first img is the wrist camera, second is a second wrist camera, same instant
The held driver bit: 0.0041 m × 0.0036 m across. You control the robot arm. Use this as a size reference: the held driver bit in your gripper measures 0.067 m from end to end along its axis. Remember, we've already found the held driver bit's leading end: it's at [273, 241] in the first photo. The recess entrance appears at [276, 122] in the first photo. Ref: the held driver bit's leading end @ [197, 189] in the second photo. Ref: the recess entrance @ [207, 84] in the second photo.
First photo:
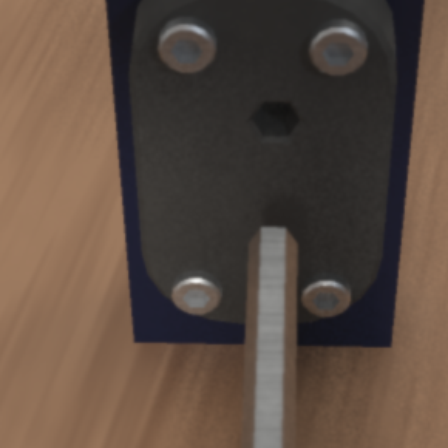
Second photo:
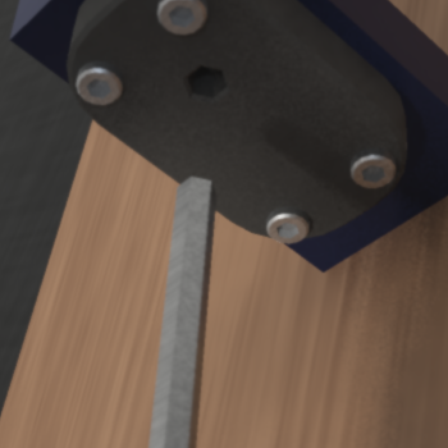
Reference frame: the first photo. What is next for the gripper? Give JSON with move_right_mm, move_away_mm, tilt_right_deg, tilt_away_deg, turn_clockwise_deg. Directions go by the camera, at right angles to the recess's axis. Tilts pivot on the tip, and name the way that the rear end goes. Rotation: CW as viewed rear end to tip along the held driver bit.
{"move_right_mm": -0.1, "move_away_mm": 0.0, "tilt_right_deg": 0, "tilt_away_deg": 0, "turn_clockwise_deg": 0}
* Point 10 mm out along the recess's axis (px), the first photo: [274, 192]
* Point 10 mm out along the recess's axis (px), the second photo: [200, 146]
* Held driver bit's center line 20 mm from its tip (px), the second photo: [182, 341]
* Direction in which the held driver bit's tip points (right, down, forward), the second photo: [0.10, -0.79, 0.61]
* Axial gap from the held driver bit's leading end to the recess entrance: 16 mm
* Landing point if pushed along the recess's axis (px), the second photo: [207, 84]
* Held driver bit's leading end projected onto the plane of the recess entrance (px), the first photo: [276, 122]
